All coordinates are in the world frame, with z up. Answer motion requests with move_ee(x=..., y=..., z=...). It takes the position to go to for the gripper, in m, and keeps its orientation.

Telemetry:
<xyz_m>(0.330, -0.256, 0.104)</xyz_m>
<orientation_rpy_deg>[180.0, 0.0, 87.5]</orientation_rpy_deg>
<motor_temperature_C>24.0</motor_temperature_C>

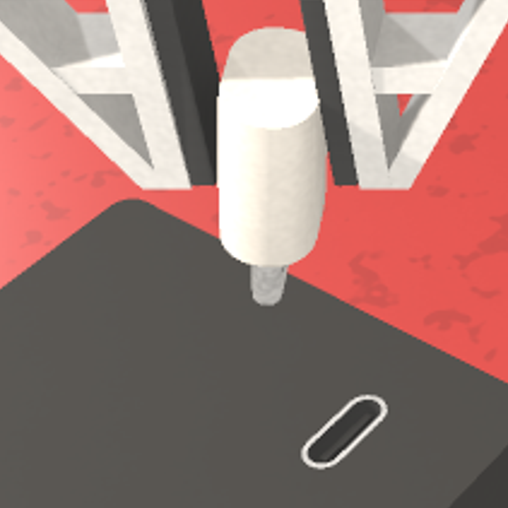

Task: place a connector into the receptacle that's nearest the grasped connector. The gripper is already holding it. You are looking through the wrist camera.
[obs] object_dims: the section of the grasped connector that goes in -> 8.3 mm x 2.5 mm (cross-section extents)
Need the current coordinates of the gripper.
(0.330, -0.256, 0.104)
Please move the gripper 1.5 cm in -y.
move_ee(x=0.330, y=-0.271, z=0.104)
